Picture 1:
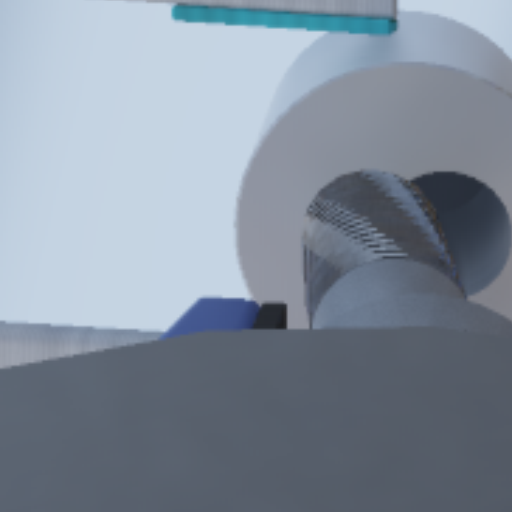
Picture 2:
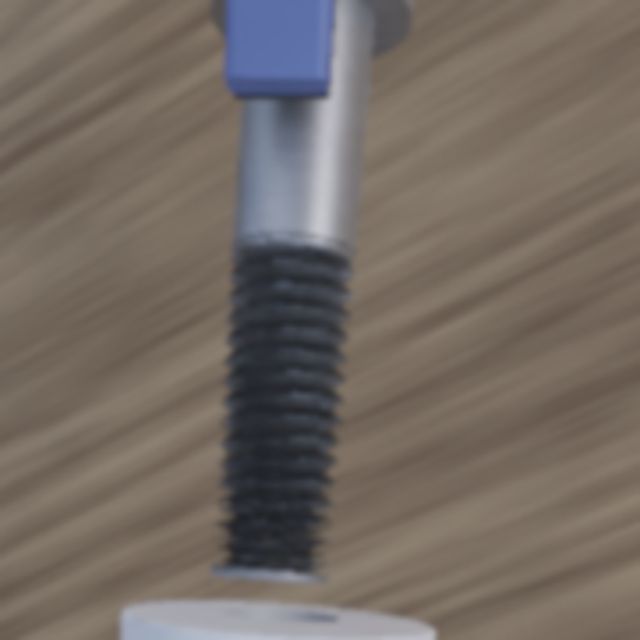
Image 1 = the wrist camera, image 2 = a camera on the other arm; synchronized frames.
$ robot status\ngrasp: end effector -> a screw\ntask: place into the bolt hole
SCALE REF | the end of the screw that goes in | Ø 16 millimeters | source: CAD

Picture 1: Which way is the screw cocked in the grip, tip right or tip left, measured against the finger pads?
Left
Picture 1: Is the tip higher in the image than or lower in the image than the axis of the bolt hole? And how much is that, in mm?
Higher, 2.2 mm
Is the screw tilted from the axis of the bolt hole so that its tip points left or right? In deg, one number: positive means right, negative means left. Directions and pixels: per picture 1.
-4
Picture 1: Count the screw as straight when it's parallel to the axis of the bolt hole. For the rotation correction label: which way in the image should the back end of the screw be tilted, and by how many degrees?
Left, 4°
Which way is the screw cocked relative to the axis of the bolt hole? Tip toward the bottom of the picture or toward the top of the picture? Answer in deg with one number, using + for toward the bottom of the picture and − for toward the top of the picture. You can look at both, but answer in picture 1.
-1
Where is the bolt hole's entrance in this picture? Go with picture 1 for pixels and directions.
x=445, y=236
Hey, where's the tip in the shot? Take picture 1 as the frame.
x=369, y=233
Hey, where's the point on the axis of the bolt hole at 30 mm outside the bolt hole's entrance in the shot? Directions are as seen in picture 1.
x=454, y=305
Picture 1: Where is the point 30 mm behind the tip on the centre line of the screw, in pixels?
x=386, y=306
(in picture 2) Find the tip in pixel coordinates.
x=268, y=579
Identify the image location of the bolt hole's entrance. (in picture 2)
x=281, y=615
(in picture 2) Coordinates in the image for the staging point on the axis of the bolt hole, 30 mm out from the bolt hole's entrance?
x=296, y=390
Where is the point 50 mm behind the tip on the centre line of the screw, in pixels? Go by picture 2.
x=299, y=175
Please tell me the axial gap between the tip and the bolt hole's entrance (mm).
5.3 mm
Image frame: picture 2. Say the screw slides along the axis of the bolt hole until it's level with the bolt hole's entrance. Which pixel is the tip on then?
x=266, y=621
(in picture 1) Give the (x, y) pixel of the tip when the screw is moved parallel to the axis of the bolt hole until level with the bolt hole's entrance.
x=370, y=222
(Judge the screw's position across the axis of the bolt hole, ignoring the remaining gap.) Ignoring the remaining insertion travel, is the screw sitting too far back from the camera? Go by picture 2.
No.
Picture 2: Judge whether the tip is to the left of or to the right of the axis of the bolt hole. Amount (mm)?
Left, 2.0 mm
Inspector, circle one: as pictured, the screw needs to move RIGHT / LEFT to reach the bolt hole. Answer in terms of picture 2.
Right
